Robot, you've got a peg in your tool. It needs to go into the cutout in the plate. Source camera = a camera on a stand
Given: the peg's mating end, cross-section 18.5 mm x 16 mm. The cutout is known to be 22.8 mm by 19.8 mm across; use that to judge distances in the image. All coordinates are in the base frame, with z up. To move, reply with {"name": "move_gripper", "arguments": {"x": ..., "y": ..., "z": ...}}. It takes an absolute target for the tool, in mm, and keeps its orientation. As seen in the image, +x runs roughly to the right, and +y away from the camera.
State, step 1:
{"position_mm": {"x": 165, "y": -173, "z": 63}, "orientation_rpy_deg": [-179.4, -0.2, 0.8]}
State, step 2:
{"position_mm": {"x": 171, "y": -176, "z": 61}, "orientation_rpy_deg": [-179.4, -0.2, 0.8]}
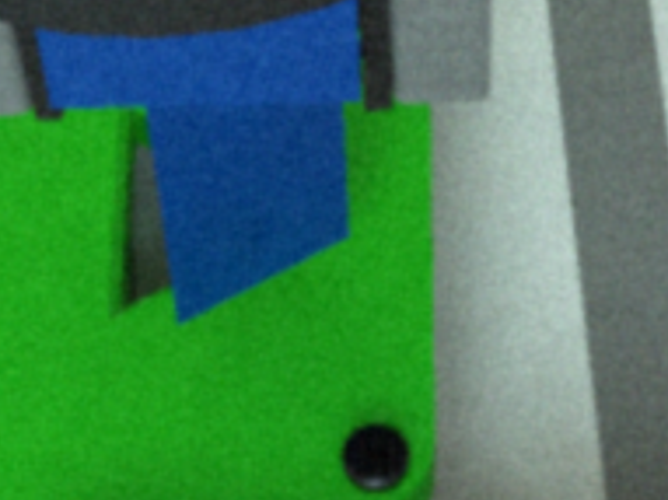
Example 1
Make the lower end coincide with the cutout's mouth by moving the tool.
{"name": "move_gripper", "arguments": {"x": 166, "y": -169, "z": 55}}

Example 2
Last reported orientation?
[-179.4, -0.2, 0.8]

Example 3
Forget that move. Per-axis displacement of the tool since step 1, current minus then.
{"x": 6, "y": -3, "z": -2}
